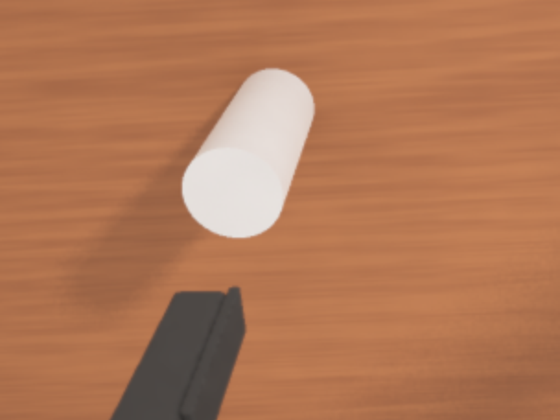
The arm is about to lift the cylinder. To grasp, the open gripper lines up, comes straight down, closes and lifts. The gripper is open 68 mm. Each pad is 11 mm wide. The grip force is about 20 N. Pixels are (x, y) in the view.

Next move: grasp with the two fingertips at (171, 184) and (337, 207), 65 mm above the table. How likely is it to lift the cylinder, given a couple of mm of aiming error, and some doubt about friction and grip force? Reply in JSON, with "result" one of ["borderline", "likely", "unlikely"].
{"result": "borderline"}
